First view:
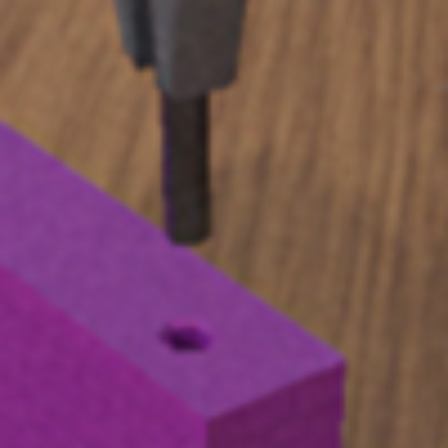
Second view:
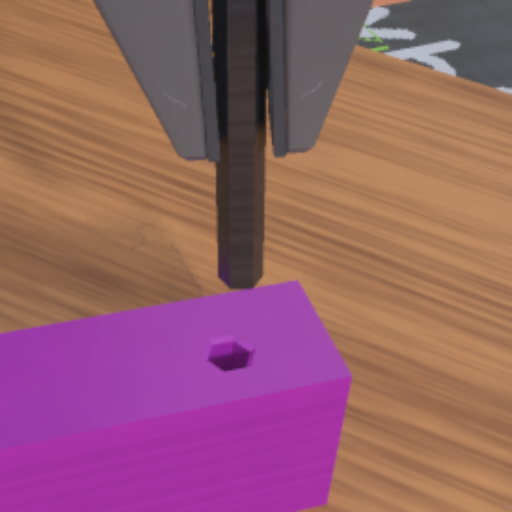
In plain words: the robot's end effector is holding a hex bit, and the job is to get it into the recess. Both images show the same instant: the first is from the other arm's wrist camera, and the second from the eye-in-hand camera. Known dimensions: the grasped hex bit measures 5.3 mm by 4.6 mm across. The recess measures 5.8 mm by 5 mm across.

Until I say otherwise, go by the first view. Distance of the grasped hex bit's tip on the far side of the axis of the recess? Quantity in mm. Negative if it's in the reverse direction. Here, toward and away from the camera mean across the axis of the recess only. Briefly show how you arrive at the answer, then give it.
The first view: bottom at [188, 238], recess at [188, 335]
The second view: bottom at [240, 278], recess at [229, 352]
Let g be the gap along the axis, d the offset away from the first view's camera, and s the offset to the right in the first view
s ≈ -0.3 mm
In the first view it looks 10.3 mm out along the axis: 0.84 g + 0.54 d = 10.3
In the second view it looks 0.7 mm across the axis (right is positive): -0.96 d + 0.29 s = 0.7
Solving: g = 12.8 mm, d = -0.8 mm
Final answer: -0.8
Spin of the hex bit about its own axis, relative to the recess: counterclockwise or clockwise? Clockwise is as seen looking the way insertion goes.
clockwise
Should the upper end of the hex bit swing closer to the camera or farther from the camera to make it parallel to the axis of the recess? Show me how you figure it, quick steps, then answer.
Bottom at [188, 238]
10 mm back along its center line: [185, 154]
If it were straight, that would be at [190, 156]
The difference has a component of 2.3 px farther from the camera
At about 4.63 px/mm, that's 2.3 / 4.63 = 0.5 mm
Its upper end leans asin(0.5 / 10) = 3° that way, so its bottom points closer to the camera
Final answer: closer
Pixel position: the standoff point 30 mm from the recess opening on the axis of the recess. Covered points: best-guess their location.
[194, 92]
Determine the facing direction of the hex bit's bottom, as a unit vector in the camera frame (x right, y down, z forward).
[0.02, 0.93, 0.35]
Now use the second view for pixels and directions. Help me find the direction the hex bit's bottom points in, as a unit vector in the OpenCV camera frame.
[-0.01, 0.63, 0.77]
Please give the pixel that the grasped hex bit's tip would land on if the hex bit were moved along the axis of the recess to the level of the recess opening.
[234, 355]
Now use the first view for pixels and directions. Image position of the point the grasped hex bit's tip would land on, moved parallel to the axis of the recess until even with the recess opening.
[185, 339]
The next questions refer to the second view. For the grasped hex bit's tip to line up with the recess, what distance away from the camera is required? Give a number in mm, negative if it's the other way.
+0.5
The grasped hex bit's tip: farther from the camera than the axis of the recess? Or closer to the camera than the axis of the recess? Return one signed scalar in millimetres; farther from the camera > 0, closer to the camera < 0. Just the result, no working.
-0.5
